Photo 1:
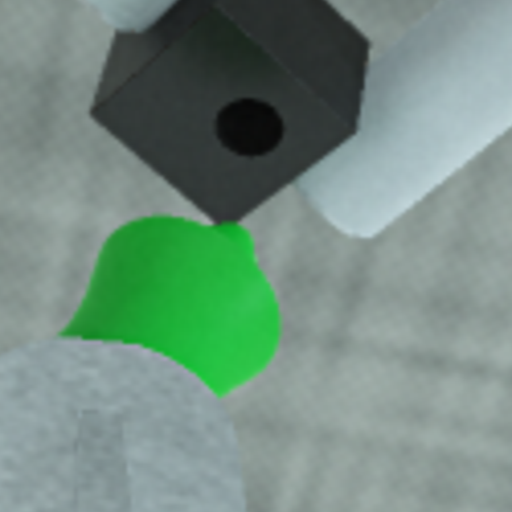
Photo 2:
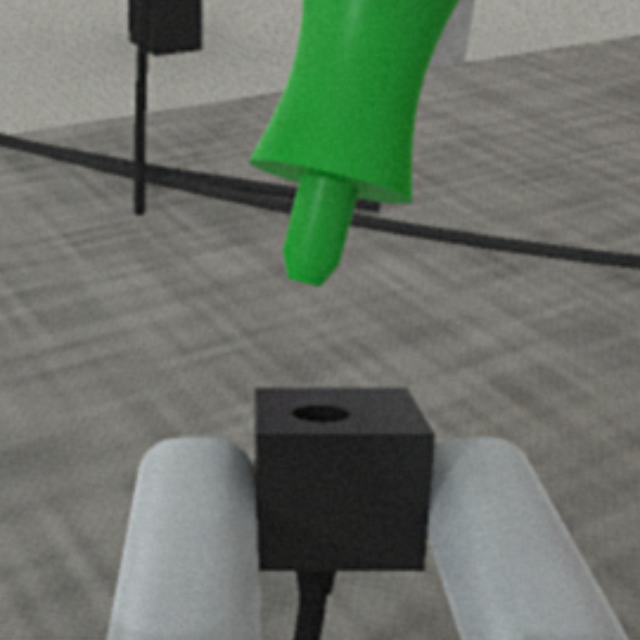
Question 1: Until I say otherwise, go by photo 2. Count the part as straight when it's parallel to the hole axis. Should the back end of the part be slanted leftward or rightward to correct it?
It should be slanted leftward.

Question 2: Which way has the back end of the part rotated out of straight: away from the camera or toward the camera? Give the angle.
Away from the camera, 10°

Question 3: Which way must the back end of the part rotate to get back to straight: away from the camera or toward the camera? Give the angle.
Toward the camera, 10°

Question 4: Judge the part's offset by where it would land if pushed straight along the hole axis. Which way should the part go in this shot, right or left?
It should go right.

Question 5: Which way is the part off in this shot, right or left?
It's off to the left.

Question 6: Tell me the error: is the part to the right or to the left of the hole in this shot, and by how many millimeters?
To the left, 2.2 millimeters

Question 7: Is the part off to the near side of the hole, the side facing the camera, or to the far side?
far
